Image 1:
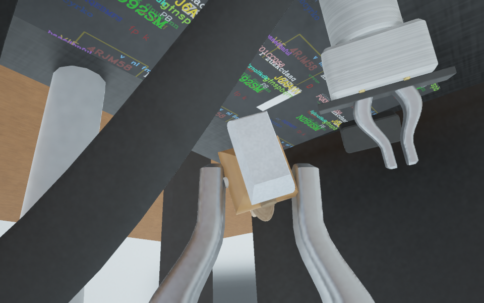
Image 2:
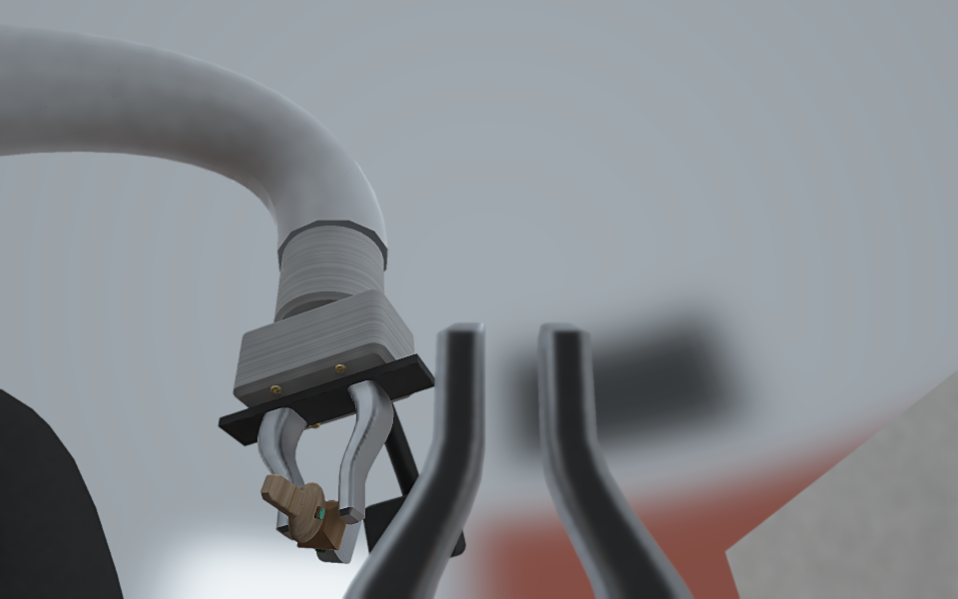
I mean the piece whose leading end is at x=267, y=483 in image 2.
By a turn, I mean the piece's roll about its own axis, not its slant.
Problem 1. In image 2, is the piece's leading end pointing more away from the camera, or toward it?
Toward
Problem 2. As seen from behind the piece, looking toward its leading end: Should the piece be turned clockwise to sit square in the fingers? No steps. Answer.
Yes
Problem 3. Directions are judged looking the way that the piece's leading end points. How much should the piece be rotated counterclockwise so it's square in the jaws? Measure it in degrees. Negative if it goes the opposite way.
-17
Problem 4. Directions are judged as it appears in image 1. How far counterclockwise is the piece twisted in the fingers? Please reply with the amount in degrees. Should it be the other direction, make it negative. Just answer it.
17
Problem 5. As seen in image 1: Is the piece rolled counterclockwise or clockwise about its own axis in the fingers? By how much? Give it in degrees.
Counterclockwise, 17°
